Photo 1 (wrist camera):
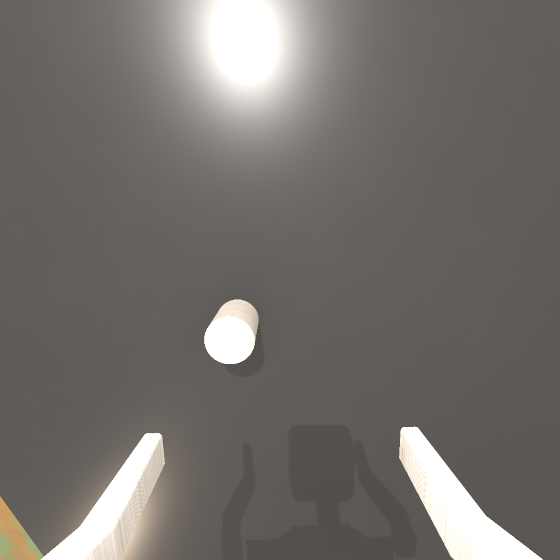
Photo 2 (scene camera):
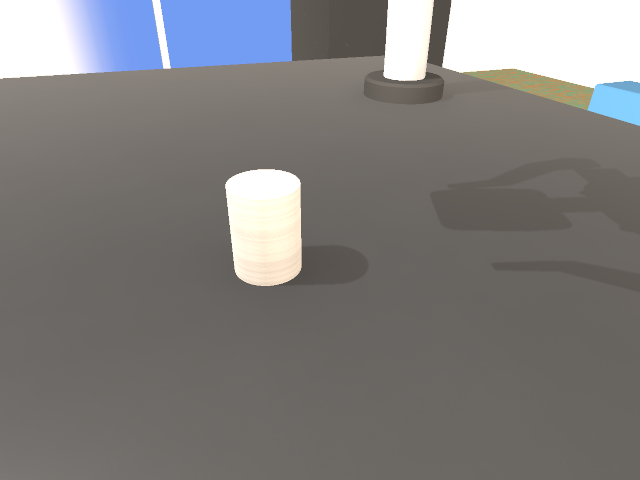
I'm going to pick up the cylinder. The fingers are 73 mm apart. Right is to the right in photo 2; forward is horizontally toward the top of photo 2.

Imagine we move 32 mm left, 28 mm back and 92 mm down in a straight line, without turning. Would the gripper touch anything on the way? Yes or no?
No
